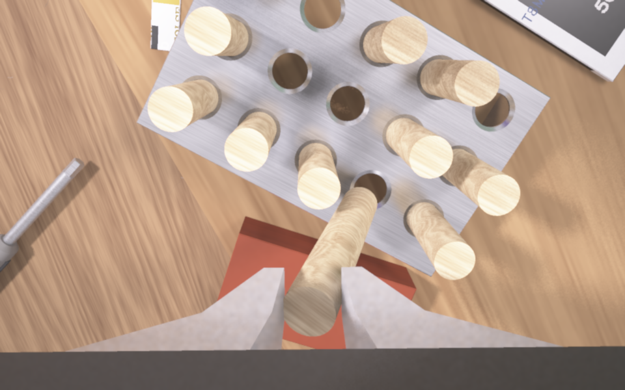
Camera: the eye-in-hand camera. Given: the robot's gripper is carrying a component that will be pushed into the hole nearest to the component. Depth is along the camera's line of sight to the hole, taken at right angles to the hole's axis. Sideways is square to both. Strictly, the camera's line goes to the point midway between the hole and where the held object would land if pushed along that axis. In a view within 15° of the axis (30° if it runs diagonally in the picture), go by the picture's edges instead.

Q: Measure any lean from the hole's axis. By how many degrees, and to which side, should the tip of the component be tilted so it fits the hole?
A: 15° to the left

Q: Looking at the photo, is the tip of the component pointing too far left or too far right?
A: It's pointing too far right.

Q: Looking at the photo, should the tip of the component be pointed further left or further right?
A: It should be pointed further left.

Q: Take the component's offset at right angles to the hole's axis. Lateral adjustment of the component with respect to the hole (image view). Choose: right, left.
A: Right

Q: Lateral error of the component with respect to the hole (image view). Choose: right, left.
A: Left
